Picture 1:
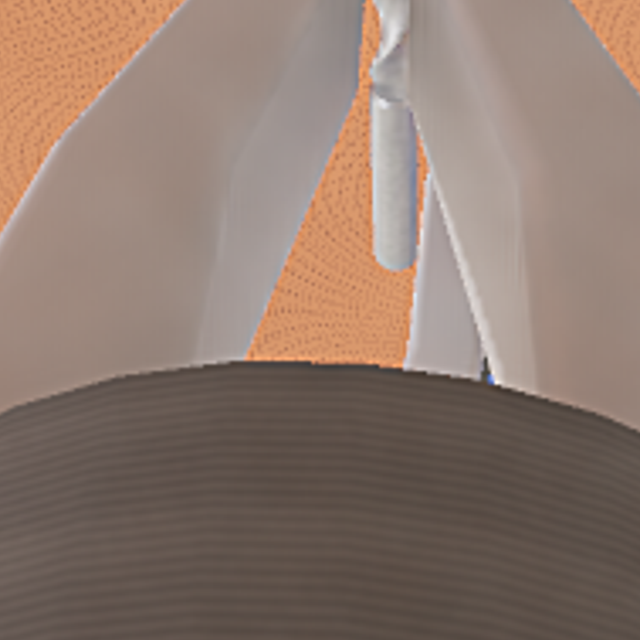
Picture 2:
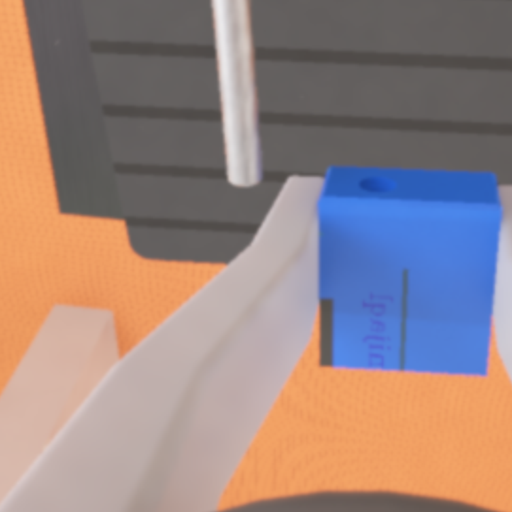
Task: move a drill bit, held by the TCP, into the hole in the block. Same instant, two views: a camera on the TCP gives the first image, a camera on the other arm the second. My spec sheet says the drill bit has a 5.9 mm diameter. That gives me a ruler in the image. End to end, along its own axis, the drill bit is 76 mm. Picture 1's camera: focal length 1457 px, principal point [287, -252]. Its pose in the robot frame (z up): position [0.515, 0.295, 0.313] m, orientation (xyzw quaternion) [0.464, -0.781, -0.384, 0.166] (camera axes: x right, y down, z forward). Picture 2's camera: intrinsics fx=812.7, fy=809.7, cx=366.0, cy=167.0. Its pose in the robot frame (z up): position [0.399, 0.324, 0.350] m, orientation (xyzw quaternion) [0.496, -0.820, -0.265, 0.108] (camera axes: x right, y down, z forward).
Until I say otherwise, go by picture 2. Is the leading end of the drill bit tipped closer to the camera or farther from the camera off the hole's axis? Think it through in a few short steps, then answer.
If it were straight, the drill bit would be seen about 66° from end-on
It's seen about 68° from end-on
Its rear end leans 68 - 66 = 2° farther from the camera, so its leading end points closer to the camera
So: closer
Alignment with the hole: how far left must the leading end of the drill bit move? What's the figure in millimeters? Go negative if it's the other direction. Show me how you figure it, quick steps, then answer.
Leading end at [246, 181], hole at [377, 184]
Gap along the axis ≈ 3.7 mm
Pushed straight in, it lands at [247, 200]
Its miss has a component of 130.9 px left
Scale that way ≈ 5.62 px/mm
Offset = 130.9 / 5.62 = 23.3 mm
So: -23.3
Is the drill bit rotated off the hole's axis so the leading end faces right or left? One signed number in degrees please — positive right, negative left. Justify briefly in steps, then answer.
Leading end at [246, 181]
20 mm back along its center line: [236, 68]
If it were straight, that would be at [240, 69]
The difference has a component of 4.2 px left
At about 6.19 px/mm, that's 4.2 / 6.19 = 0.7 mm
Its rear end leans asin(0.7 / 20) = 2° that way, so its leading end points right
So: 2
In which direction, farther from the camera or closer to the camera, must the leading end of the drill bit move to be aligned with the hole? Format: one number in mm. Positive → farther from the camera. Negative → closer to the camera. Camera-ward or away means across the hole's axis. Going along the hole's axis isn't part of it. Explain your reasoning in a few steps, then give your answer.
Picture 2: leading end at [246, 181], hole at [377, 184]
Picture 1: leading end at [396, 253], hole at [557, 221]
Let g be the gap along the axis, d the offset away from picture 2's camera, and s the offset to the right in picture 2
s ≈ -23.3 mm
In picture 2 it looks 0.1 mm out along the axis: 0.91 g + 0.41 d + 0.04 s = 0.1
In picture 1 it looks -8.9 mm out along the axis: 0.56 g + 0.79 d + 0.27 s = -8.9
Solving: g = 3.9 mm, d = -6.0 mm
So: 6.0
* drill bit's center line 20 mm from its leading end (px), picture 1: [394, 160]
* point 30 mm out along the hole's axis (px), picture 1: [580, 85]
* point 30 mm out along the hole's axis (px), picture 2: [381, 22]
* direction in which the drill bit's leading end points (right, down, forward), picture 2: [0.02, 0.93, 0.37]
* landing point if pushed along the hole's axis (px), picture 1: [395, 268]
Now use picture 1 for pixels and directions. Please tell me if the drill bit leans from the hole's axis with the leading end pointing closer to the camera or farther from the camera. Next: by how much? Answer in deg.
1 degree closer
